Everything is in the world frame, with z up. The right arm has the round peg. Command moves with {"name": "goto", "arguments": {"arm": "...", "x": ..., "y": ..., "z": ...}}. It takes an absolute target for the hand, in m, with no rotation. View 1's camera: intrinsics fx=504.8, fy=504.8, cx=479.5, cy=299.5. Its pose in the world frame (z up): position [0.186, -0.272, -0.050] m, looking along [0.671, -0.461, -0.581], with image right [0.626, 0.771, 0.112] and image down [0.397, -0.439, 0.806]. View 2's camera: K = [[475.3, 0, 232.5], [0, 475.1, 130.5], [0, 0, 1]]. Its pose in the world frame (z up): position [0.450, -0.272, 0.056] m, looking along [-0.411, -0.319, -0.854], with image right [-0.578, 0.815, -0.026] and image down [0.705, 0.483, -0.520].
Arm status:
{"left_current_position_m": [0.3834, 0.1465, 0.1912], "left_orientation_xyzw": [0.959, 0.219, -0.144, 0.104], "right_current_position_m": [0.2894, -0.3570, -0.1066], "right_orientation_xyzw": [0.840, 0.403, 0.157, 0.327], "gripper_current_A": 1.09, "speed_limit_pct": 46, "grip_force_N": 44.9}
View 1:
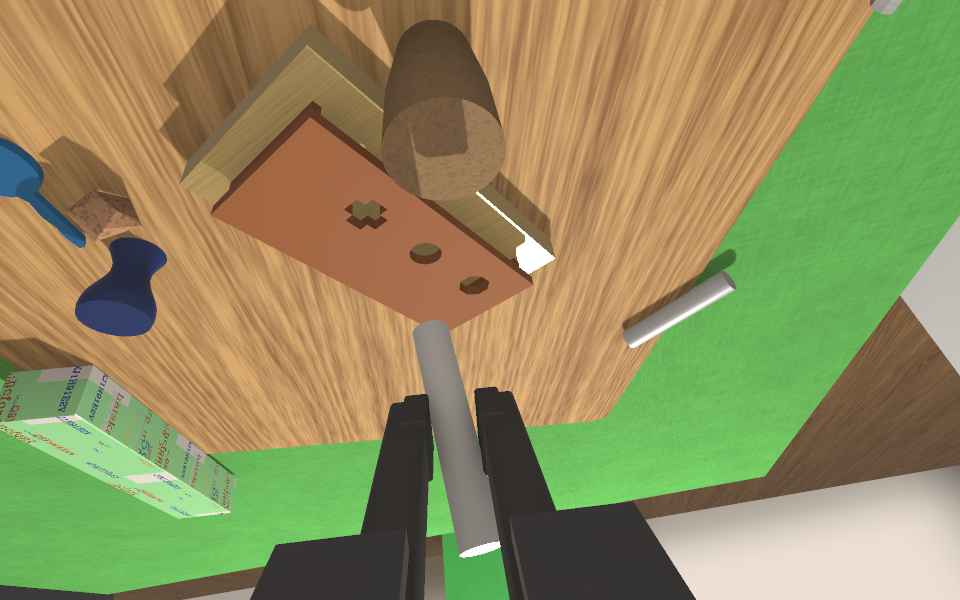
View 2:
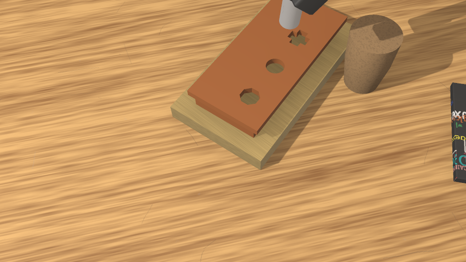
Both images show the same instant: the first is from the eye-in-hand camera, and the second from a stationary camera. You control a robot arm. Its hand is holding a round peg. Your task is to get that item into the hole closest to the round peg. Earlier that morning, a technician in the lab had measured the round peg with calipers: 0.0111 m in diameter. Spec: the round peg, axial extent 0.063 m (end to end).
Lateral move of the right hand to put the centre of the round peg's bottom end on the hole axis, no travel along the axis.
{"name": "goto", "arguments": {"arm": "right", "x": 0.2940, "y": -0.3610, "z": -0.1066}}

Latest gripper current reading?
1.09 A
